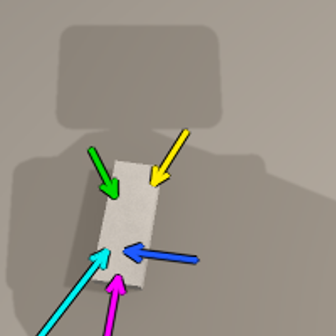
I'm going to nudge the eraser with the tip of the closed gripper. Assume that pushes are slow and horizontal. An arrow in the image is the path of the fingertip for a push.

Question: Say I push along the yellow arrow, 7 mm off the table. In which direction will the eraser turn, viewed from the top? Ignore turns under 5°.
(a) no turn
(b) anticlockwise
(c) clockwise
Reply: a
